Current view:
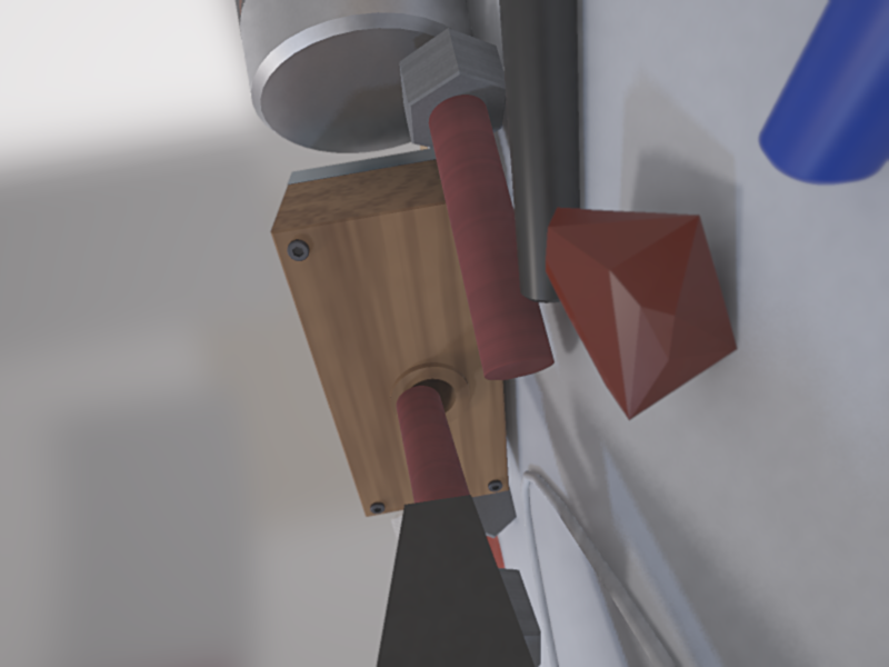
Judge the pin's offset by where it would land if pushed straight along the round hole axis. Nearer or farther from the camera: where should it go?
farther
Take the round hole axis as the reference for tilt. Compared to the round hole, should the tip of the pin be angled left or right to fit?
Right.
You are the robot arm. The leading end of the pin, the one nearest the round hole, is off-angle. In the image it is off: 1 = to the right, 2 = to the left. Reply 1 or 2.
2
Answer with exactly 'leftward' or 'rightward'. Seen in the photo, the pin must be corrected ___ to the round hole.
rightward
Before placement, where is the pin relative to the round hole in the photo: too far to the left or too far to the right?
It's too far to the left.
